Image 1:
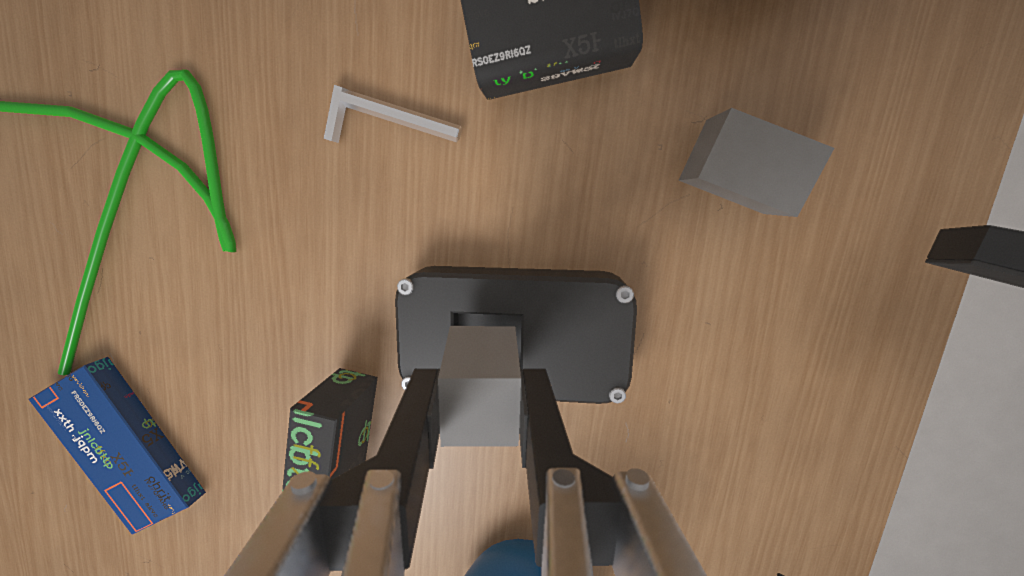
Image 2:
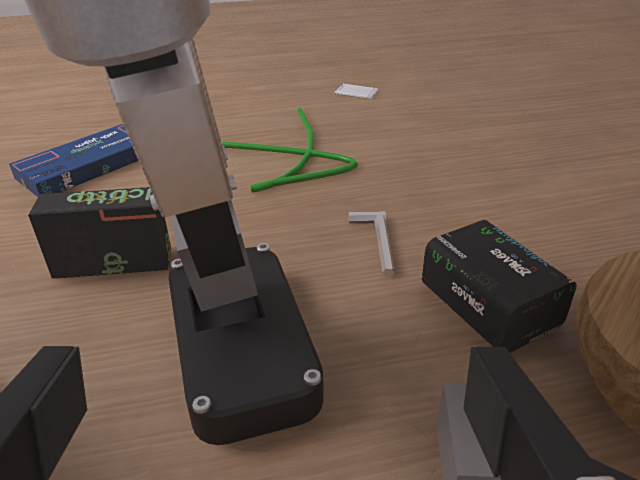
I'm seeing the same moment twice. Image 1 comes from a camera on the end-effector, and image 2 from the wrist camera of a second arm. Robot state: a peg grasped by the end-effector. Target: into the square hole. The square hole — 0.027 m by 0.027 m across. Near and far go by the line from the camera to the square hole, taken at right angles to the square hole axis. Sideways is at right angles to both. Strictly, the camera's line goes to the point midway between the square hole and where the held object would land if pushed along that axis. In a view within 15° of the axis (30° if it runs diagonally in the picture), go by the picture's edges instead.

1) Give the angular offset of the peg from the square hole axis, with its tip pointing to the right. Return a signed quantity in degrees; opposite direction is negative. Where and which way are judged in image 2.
7
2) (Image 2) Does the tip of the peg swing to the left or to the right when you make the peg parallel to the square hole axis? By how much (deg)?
7° left
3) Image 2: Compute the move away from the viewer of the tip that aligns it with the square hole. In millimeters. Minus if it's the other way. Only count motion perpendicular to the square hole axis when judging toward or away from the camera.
0.0
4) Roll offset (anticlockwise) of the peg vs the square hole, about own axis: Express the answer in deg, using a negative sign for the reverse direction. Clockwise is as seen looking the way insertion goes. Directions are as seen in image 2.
-1
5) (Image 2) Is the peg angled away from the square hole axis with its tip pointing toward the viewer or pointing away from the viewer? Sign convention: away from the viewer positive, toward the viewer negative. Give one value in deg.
8
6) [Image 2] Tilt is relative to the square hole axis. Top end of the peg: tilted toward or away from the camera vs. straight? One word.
toward
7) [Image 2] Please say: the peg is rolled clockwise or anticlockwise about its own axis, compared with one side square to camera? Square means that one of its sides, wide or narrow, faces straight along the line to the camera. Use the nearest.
Clockwise
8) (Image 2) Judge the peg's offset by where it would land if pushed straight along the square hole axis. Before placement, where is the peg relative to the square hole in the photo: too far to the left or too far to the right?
It's too far to the right.
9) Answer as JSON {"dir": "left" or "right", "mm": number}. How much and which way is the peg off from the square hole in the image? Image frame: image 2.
{"dir": "right", "mm": 1.0}
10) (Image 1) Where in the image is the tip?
(482, 355)
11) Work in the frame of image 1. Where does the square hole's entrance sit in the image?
(486, 347)
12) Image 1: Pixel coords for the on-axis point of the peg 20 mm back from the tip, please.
(481, 384)
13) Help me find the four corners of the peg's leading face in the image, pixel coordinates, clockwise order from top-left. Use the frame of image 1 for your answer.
(449, 326), (515, 326), (513, 382), (451, 382)
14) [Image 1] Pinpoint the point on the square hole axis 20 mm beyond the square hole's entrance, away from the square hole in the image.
(478, 367)
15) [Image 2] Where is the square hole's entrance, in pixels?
(225, 301)
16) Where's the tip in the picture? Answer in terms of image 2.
(224, 282)
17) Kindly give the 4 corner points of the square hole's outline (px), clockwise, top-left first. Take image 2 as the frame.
(190, 288), (249, 276), (262, 315), (197, 329)
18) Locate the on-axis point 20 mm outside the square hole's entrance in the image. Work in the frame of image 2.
(219, 265)
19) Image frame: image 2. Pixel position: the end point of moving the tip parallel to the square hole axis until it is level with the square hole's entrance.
(227, 301)
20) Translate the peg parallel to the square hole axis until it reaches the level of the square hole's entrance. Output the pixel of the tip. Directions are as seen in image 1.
(486, 345)
